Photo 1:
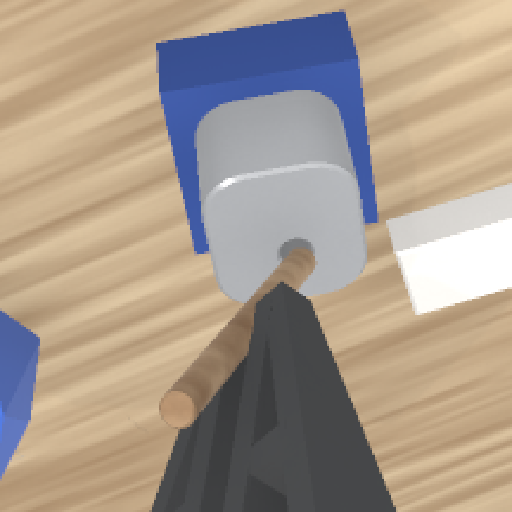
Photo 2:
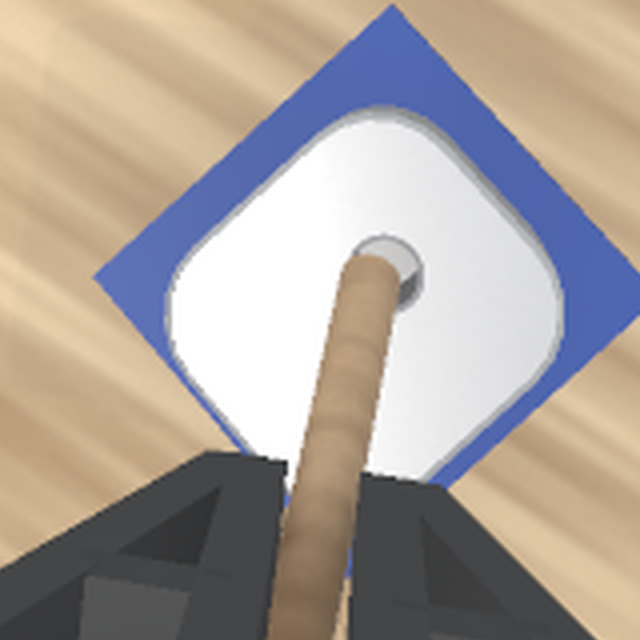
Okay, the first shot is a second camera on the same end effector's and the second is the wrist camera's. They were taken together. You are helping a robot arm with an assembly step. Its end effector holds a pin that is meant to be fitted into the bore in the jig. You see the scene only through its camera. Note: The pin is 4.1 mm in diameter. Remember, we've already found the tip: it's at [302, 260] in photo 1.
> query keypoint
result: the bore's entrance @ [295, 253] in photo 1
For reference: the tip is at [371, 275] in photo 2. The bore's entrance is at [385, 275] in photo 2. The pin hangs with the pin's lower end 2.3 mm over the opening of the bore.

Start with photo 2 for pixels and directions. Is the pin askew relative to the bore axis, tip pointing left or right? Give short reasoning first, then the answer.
Tip at [371, 275]
30 mm back along its center line: [302, 608]
If it were straight, that would be at [353, 331]
The difference has a component of 61.2 px left
At about 17.83 px/mm, that's 61.2 / 17.83 = 3.4 mm
Its rear end leans asin(3.4 / 30) = 7° that way, so its tip points right
=> right
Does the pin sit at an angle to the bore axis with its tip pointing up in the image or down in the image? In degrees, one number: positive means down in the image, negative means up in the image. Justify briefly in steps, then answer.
Tip at [371, 275]
30 mm back along its center line: [302, 608]
If it were straight, that would be at [353, 331]
The difference has a component of 295.1 px down in the image
At about 18.46 px/mm, that's 295.1 / 18.46 = 16.0 mm
Its rear end leans asin(16.0 / 30) = 32° that way, so its tip points up in the image
=> -32
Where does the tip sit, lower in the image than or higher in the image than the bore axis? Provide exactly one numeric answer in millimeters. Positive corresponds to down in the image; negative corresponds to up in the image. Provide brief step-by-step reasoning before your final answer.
Tip at [371, 275], bore at [385, 275]
Gap along the axis ≈ 2.3 mm
Pushed straight in, it lands at [372, 272]
Its miss has a component of 2.7 px up in the image
Scale that way ≈ 14.67 px/mm
Offset = 2.7 / 14.67 = 0.2 mm
=> -0.2
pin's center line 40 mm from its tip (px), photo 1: [207, 374]
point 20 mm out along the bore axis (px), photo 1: [314, 359]
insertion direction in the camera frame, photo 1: [-0.12, -0.51, 0.85]
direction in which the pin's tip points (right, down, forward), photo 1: [0.28, -0.11, 0.95]
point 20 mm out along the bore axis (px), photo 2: [376, 309]
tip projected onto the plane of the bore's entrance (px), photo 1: [300, 249]
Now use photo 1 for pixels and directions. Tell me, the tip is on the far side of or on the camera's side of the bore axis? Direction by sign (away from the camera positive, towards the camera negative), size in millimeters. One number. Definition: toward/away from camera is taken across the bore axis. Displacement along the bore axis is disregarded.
-0.5
